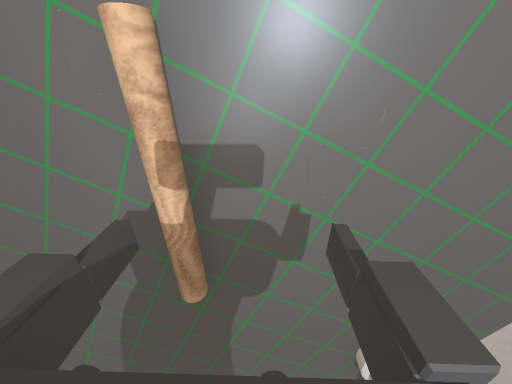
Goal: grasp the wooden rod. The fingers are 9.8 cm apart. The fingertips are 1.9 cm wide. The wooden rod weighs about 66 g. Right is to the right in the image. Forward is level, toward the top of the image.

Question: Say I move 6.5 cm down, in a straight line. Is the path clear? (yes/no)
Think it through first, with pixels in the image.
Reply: Path of the gripper's tip: (231, 236) to (241, 182)
Height above the table: 6.9 cm to 0.4 cm
After 4.4 cm, a finger hits the wooden rod at (159, 182).
Answer: no
